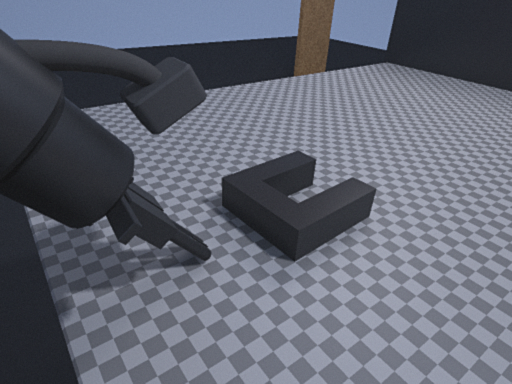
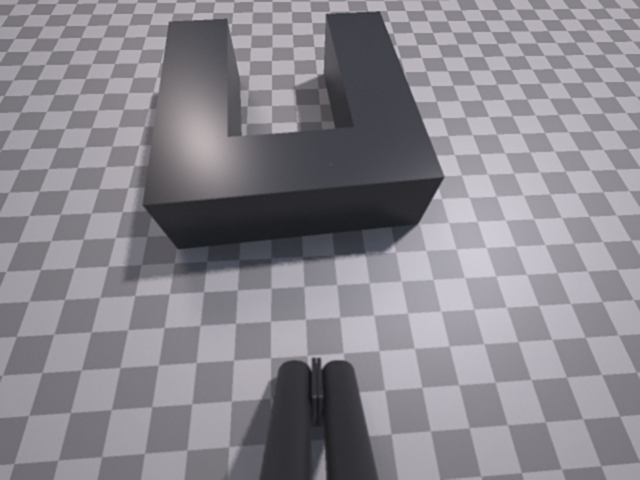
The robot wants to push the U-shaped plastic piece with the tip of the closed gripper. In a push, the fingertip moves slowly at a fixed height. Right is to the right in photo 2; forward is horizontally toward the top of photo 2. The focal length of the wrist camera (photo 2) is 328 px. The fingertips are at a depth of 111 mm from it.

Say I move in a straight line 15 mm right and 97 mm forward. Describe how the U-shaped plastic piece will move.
It slides, and turns counterclockwise by about 20° (seen from above).

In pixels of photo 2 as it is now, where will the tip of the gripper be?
[349, 152]
